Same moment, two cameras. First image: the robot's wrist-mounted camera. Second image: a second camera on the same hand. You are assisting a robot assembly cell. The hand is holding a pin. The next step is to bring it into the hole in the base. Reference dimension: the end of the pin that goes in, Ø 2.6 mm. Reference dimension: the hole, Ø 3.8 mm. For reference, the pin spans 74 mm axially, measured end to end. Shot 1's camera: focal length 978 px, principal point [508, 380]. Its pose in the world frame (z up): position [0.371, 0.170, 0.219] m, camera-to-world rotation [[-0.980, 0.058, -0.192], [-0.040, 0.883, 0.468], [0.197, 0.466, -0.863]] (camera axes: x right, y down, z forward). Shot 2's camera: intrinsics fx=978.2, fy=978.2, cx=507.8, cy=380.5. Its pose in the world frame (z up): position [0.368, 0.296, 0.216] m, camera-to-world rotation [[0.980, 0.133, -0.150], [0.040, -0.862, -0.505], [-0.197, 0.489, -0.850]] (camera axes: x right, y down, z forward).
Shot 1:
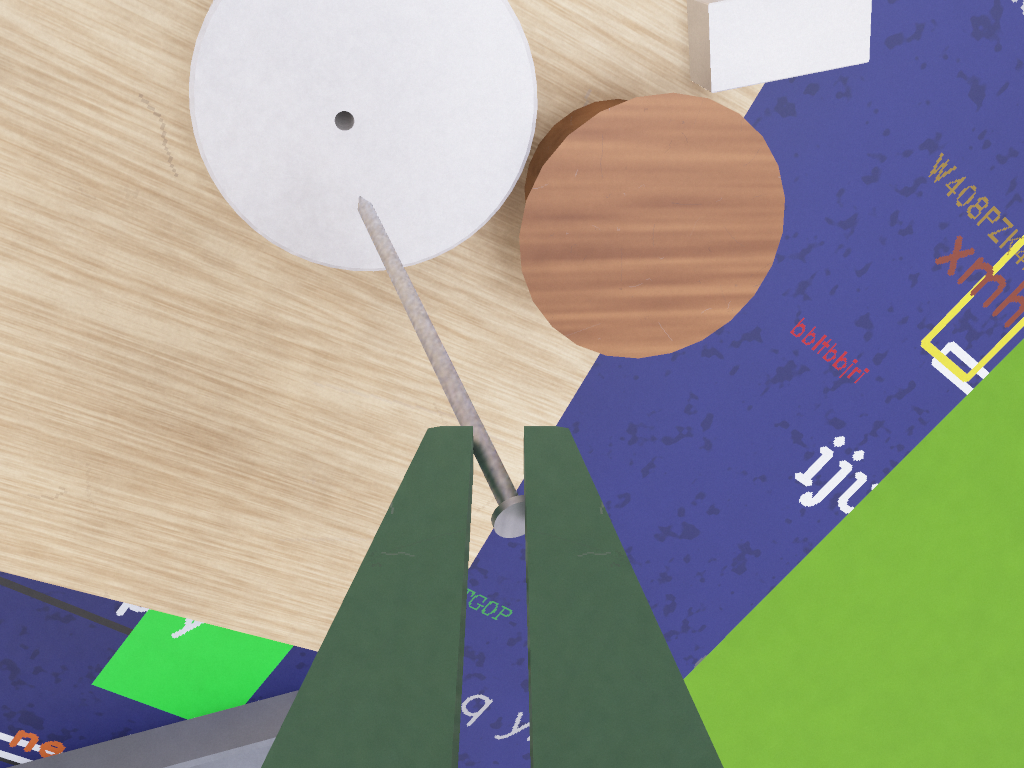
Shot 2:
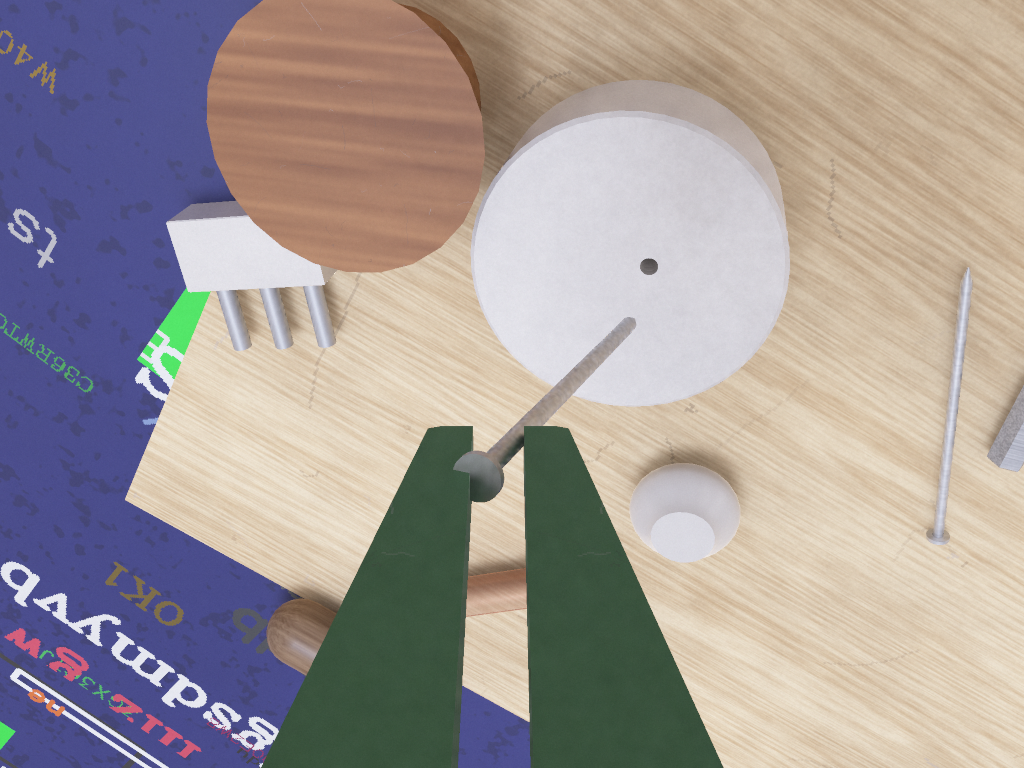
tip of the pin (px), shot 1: [359, 197]
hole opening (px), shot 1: [344, 120]
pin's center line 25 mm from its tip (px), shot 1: [400, 278]
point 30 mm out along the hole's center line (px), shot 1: [353, 163]
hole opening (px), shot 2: [649, 266]
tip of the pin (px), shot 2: [634, 319]
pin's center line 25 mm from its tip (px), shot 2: [596, 356]
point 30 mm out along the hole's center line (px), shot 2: [636, 331]
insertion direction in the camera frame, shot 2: [0.20, -0.49, 0.85]
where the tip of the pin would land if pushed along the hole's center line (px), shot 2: [648, 246]
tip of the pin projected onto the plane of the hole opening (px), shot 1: [348, 143]
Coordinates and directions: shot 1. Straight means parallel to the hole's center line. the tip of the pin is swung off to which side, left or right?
left
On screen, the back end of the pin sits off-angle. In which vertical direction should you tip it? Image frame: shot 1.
Up
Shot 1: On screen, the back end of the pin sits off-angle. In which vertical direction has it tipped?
Down
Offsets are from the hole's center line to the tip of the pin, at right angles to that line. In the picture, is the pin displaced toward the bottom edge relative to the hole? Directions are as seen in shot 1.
Yes
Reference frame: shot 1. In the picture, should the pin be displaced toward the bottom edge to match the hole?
No
